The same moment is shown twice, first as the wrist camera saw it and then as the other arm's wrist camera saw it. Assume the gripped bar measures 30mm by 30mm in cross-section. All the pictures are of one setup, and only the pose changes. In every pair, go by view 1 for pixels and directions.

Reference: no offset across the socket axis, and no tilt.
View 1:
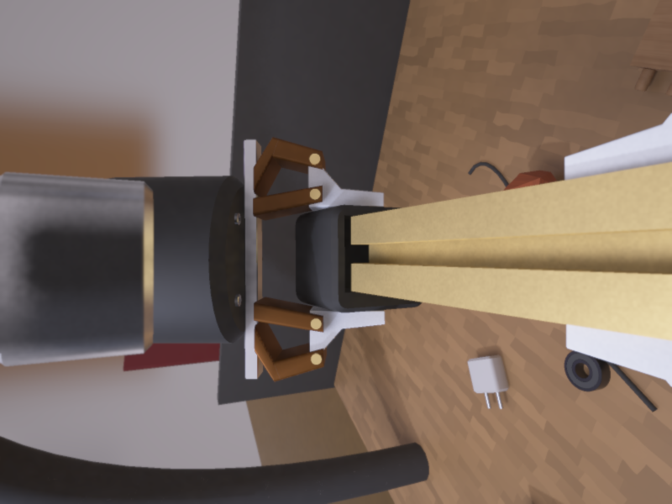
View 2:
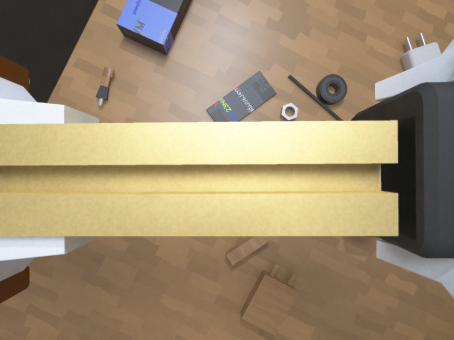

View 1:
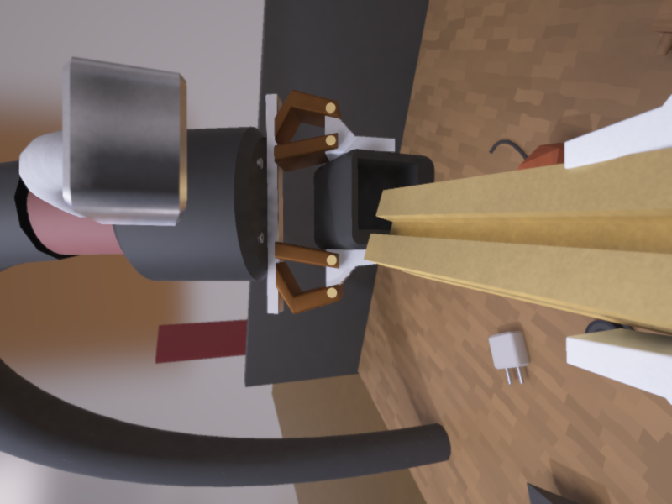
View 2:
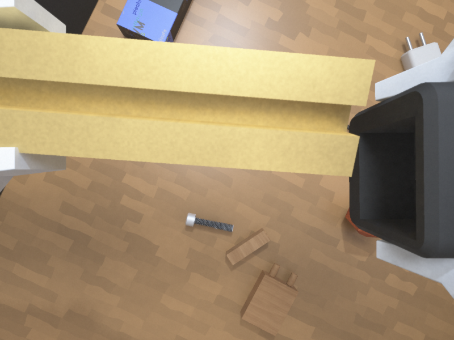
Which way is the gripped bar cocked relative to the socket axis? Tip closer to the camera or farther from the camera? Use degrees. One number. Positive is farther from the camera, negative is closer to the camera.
4

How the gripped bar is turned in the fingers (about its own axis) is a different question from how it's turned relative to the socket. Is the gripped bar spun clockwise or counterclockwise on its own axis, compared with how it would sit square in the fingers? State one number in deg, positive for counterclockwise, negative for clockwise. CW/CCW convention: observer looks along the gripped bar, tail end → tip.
-16

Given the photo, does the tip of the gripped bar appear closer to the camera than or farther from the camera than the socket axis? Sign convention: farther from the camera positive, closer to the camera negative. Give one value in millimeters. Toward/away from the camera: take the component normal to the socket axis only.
-4

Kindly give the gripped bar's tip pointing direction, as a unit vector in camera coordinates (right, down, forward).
[-0.35, -0.07, 0.93]

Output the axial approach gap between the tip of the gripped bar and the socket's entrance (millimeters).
13

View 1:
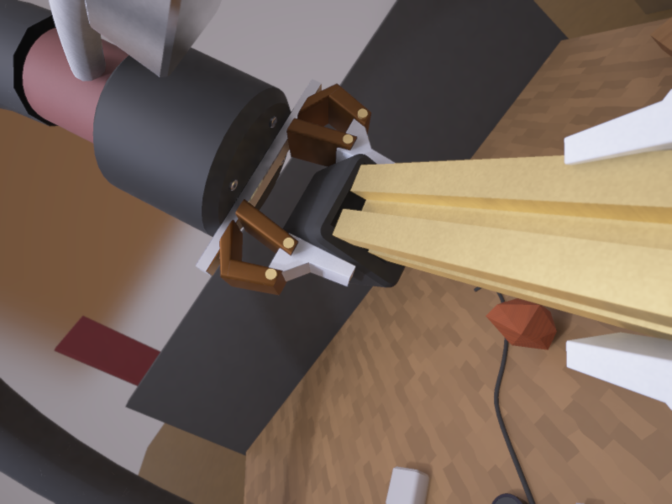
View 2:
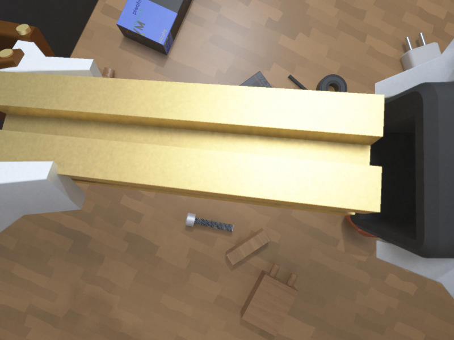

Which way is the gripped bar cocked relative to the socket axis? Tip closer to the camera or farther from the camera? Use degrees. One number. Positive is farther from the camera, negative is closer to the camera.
-1

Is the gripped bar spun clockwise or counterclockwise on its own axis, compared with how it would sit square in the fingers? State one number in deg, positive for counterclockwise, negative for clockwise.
-21

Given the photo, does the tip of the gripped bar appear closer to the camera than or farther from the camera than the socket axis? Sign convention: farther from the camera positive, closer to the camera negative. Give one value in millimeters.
-6

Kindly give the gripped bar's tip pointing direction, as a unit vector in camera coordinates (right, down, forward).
[-0.49, -0.15, 0.86]

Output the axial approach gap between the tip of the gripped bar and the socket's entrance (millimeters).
8
